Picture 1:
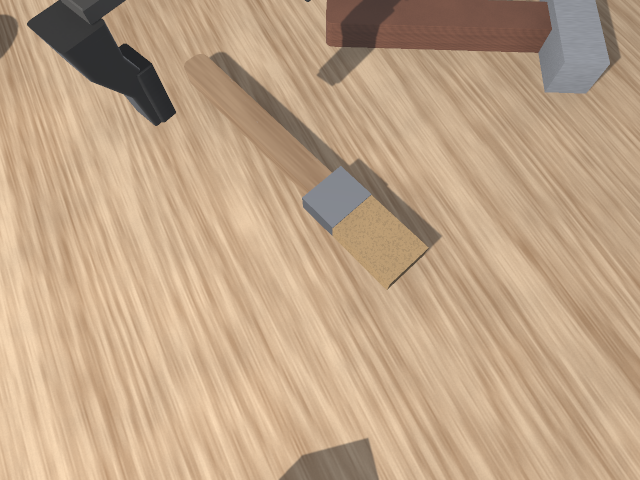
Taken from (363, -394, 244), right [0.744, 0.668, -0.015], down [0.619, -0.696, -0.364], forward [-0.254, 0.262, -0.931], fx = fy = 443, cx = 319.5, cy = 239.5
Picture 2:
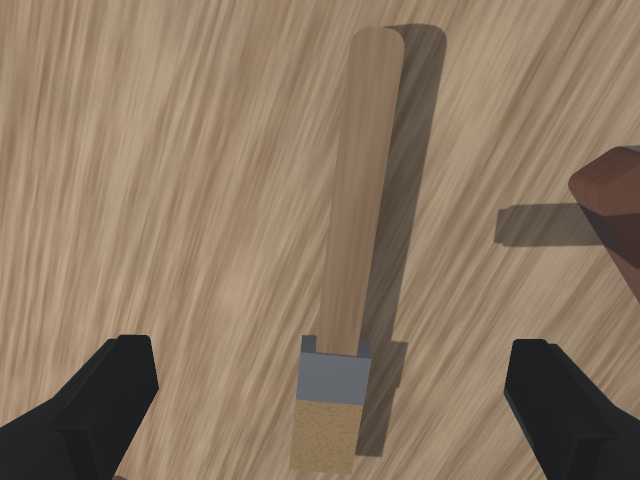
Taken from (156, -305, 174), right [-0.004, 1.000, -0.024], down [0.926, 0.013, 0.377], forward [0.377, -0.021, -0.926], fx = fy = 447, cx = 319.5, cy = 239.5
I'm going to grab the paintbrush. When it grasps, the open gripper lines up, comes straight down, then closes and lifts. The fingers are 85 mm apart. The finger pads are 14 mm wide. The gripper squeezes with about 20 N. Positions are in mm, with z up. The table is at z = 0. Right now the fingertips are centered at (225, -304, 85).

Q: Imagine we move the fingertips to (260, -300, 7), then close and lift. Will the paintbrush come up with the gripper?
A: Yes

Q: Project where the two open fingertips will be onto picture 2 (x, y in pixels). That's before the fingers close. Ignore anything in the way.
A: (242, 314) and (438, 316)

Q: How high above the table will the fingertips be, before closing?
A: 7 mm
